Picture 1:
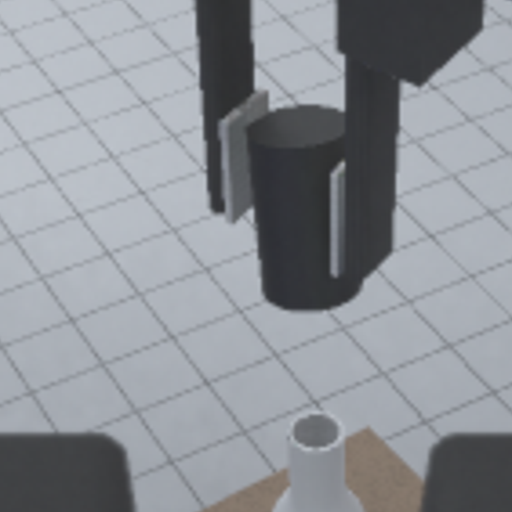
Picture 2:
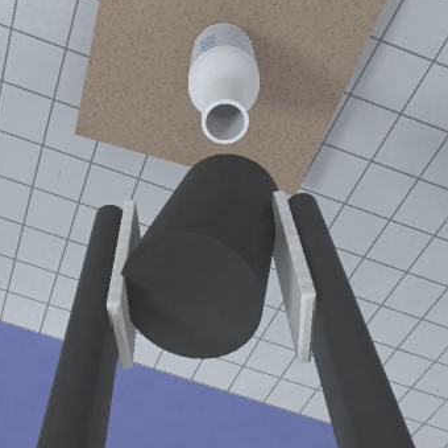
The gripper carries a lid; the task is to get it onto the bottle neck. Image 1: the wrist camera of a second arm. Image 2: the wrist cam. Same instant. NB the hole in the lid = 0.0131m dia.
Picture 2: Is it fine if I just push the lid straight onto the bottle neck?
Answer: No. Tilt the lid's rear end 10 deg right and 8 deg farther from the camera, pivoting on its leading end. Then slide it straight on.
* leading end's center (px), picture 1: x=312, y=288
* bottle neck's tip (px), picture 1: x=316, y=431
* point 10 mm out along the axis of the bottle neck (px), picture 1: x=315, y=394
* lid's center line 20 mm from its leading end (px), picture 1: x=303, y=186
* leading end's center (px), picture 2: x=228, y=202
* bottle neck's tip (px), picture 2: x=225, y=122
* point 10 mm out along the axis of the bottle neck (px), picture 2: x=225, y=139
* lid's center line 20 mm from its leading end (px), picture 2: x=206, y=255
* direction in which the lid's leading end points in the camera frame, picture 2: [0.26, -0.38, 0.89]
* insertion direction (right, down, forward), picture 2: [0.09, -0.51, 0.86]
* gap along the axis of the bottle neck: 0.0371 m
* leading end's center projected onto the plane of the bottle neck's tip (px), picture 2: x=225, y=123
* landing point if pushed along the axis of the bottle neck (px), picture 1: x=316, y=432
